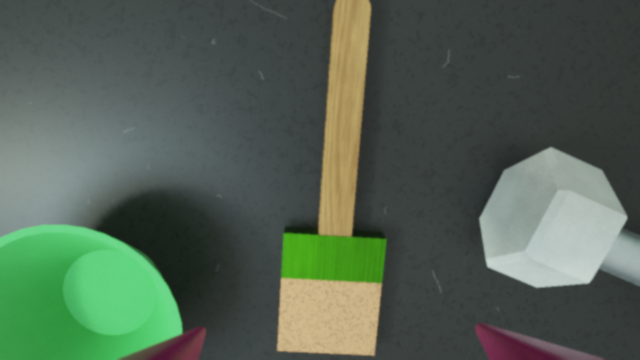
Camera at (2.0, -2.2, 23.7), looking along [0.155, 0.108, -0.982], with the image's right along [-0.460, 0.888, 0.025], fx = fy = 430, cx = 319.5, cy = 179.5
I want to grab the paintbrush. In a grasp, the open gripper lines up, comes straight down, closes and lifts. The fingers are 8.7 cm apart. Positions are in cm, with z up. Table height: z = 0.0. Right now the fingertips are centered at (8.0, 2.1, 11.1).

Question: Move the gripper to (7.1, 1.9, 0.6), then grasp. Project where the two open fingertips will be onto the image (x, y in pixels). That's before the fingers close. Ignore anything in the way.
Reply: (253, 216) and (409, 215)

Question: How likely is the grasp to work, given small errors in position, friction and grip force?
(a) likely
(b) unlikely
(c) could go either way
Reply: b
